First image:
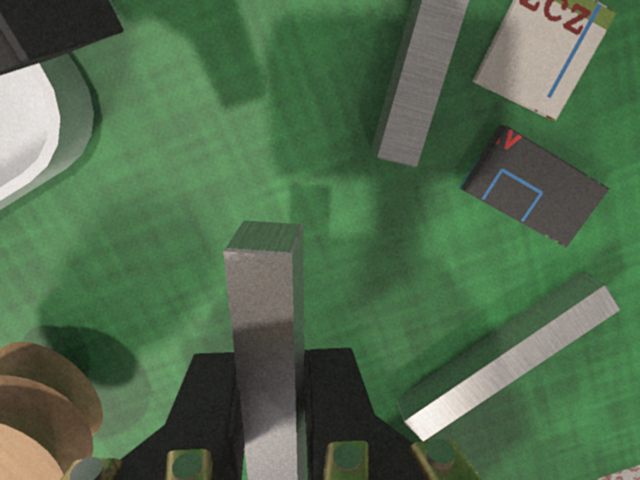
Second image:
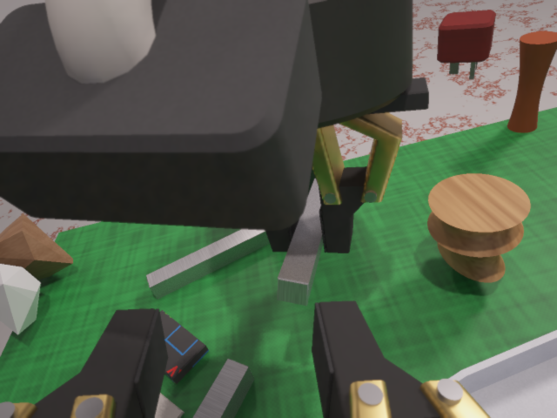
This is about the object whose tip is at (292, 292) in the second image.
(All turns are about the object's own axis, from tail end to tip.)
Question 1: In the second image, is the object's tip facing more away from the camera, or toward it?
toward

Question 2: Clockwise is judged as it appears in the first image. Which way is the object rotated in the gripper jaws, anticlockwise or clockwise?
clockwise

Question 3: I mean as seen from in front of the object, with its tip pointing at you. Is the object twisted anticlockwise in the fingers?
no

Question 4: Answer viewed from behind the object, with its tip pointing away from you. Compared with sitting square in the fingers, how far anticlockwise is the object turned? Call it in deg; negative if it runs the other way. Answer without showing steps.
11
